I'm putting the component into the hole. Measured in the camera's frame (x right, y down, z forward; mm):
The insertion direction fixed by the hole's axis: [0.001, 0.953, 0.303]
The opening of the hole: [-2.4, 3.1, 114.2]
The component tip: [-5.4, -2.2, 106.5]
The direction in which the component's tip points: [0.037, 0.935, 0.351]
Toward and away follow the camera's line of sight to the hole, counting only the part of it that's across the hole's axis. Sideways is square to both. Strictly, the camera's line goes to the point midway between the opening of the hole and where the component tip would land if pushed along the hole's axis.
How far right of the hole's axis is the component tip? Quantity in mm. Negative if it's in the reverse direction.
-3.2
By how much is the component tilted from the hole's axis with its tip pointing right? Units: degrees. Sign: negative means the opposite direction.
2
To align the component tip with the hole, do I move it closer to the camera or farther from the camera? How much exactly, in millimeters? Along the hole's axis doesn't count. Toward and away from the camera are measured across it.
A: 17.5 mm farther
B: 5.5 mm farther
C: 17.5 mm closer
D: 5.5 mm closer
B
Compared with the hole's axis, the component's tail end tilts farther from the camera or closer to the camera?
closer
